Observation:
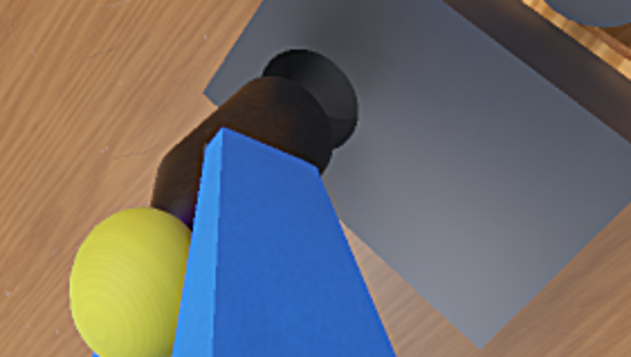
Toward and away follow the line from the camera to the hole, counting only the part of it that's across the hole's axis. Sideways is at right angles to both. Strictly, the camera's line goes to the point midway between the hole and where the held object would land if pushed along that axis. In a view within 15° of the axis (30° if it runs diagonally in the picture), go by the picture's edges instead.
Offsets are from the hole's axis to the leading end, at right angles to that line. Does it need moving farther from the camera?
Yes.
